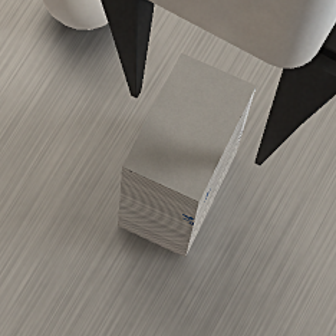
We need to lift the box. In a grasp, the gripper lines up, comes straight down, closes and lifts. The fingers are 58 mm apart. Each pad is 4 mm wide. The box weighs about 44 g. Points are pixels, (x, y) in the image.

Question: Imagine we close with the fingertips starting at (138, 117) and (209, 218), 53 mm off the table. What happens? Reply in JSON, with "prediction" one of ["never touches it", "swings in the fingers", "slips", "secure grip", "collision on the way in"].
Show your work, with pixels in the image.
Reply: Way in: clear.
The fingers overlap it by 27 mm from their tips.
Width at the pads: 46 mm
Once gripped, the pads press on it about 20° from head-on.
Weight: about 44 g
Center of mass: (183, 159), 10 mm horizontally from the middle of where it's gripped
The pads can hold that.
Answer: {"prediction": "secure grip"}
